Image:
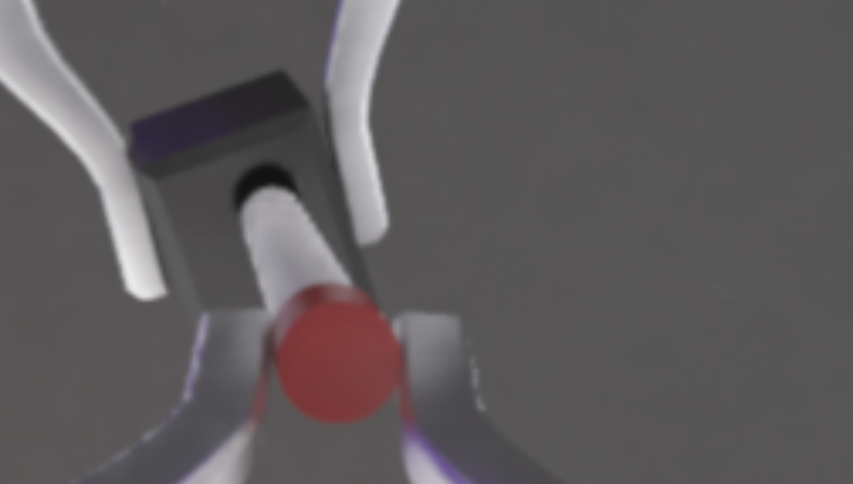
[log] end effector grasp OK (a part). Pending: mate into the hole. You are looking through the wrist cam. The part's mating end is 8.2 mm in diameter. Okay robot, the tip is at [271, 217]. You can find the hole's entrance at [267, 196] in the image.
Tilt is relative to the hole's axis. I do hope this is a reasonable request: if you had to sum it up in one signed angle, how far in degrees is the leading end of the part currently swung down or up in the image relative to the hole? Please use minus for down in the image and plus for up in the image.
-6°
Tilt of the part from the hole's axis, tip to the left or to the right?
Right
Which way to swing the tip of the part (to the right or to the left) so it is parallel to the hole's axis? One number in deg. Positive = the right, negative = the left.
-2
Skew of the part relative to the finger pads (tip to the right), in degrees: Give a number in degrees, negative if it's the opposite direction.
-6
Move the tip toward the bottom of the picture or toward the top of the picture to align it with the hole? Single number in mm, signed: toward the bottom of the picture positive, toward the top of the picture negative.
-2
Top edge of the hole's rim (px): [266, 164]
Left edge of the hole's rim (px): [235, 197]
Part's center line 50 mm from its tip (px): [303, 285]
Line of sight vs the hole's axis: 14°
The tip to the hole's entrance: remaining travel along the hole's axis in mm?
Unclear when looking along the axis: roughly 2 to 22 mm. A look from the side would settle it.
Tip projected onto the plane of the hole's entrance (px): [268, 209]
